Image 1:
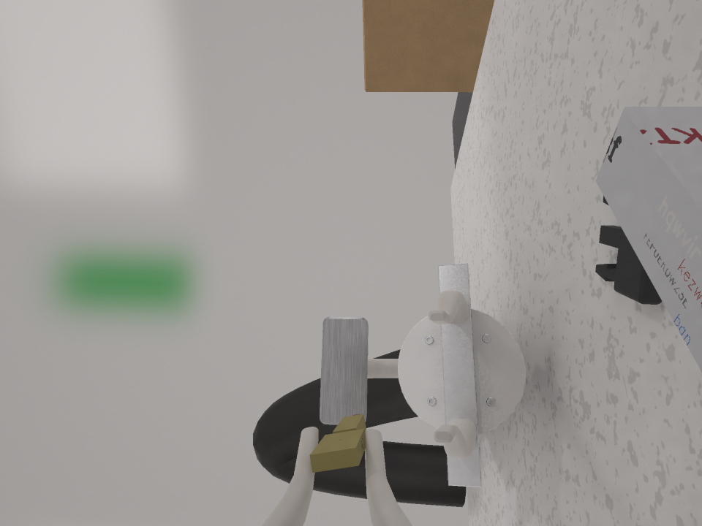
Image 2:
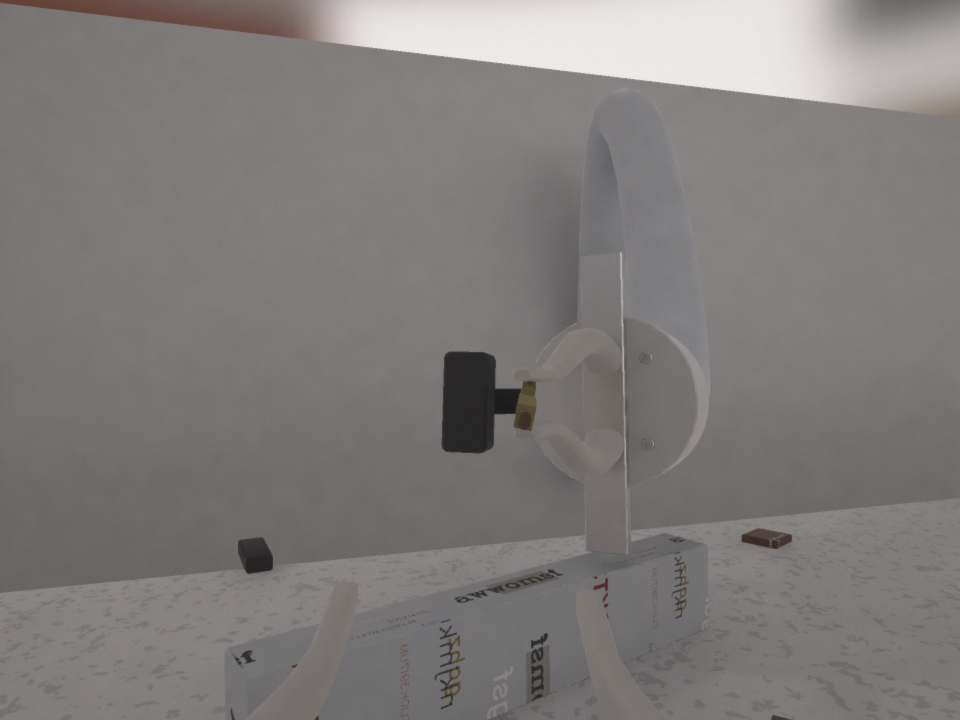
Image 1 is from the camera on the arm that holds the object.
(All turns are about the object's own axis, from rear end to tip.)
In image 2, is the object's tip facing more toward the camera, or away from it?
Toward
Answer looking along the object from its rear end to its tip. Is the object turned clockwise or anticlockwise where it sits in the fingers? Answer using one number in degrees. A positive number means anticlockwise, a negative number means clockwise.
12.4
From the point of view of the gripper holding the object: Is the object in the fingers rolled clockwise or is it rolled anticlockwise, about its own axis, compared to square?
Anticlockwise
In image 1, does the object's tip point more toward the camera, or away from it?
Away
